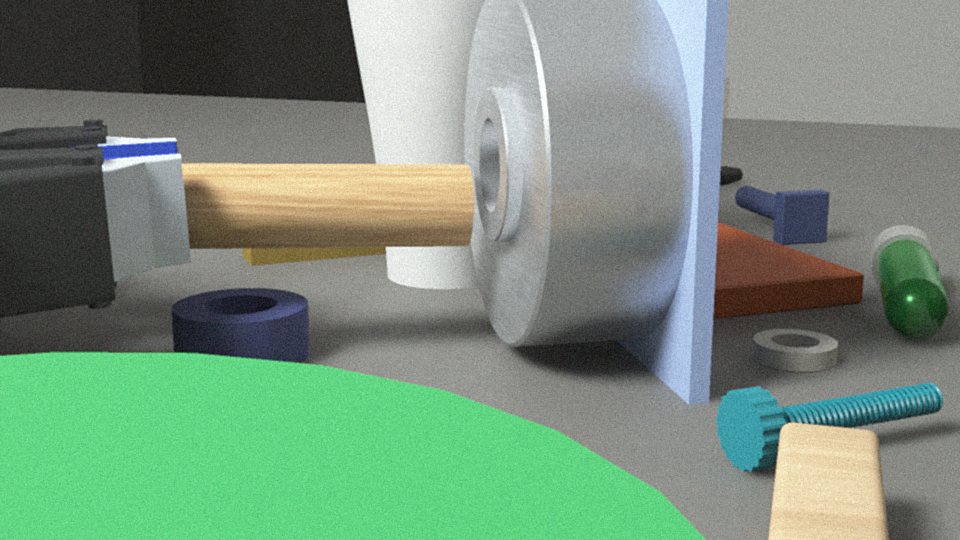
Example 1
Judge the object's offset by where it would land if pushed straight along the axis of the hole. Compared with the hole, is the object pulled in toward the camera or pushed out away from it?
Pushed out
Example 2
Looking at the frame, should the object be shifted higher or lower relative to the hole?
Higher
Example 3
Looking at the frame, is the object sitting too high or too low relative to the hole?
Too low
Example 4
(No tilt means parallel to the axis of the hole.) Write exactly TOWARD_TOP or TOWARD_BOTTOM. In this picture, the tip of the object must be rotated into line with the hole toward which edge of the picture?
TOWARD_TOP
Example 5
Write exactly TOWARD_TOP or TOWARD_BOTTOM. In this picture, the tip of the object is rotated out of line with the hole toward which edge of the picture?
TOWARD_BOTTOM
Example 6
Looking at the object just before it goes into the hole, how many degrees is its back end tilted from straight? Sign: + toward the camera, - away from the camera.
-2°
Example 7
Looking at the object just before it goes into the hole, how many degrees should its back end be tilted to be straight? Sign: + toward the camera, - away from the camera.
+2°
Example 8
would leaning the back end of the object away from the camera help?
no
